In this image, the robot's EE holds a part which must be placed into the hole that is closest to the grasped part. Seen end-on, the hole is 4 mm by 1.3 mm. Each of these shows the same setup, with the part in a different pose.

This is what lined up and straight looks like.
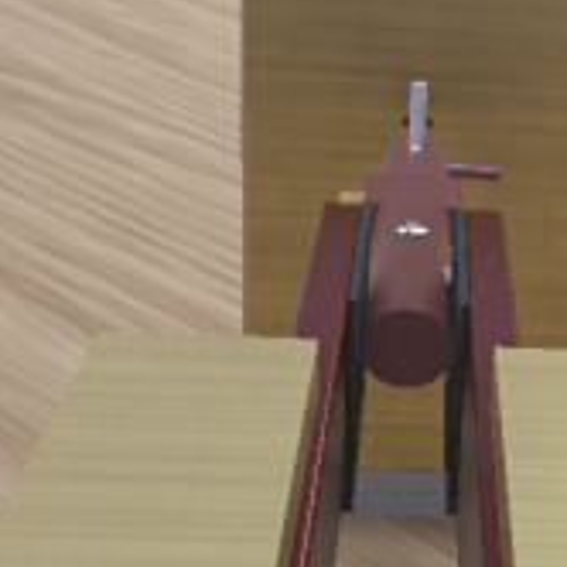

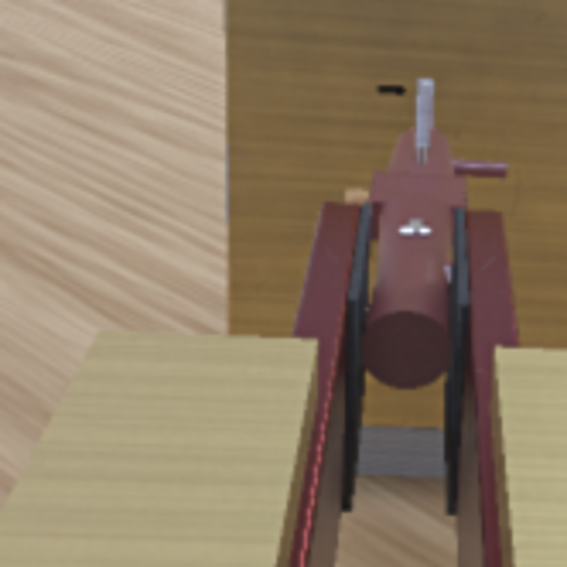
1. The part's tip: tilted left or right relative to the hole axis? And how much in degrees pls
0°
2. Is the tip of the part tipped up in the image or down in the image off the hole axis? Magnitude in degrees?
1° up
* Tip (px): [424, 129]
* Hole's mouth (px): [391, 89]
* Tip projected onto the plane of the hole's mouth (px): [426, 100]

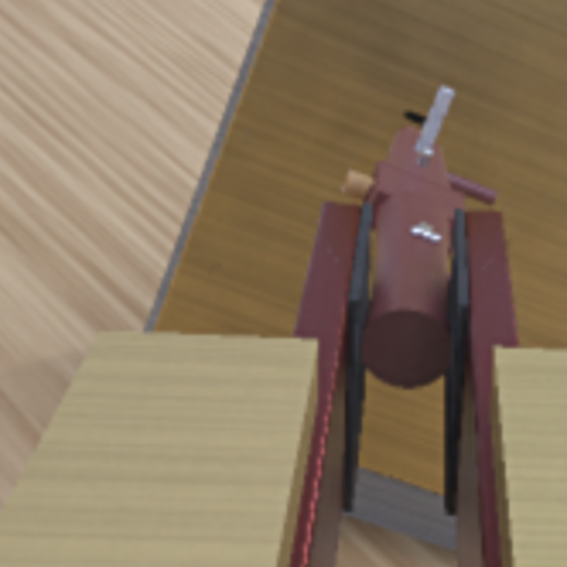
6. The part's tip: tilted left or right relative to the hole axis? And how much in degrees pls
0°
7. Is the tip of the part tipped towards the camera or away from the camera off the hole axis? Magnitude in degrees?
0°
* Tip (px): [417, 132]
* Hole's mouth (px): [417, 118]
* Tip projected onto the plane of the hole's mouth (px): [418, 117]

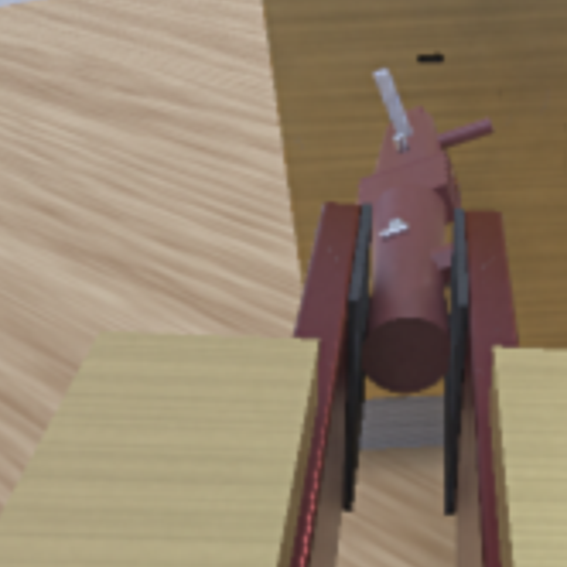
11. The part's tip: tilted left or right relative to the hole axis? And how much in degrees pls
6° left
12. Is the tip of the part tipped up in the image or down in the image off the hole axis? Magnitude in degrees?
3° up
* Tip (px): [410, 113]
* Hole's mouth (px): [430, 58]
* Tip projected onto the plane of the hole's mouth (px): [424, 77]

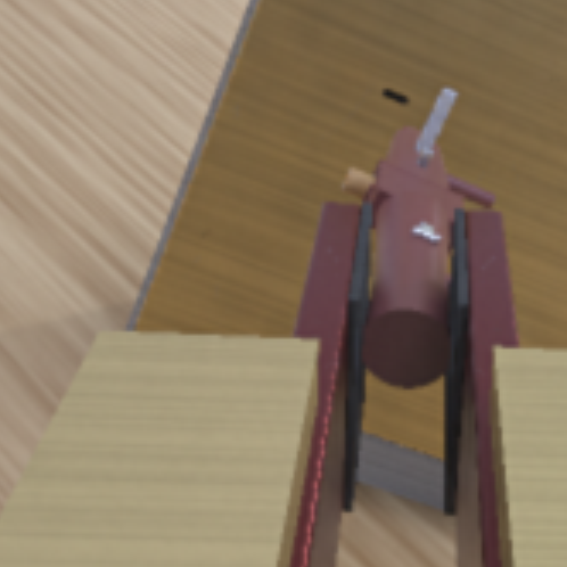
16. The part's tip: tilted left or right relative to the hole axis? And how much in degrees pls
0°
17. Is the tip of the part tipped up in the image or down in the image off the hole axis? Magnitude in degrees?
0°
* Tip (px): [416, 133]
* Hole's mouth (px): [395, 96]
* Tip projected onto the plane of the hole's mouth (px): [418, 89]
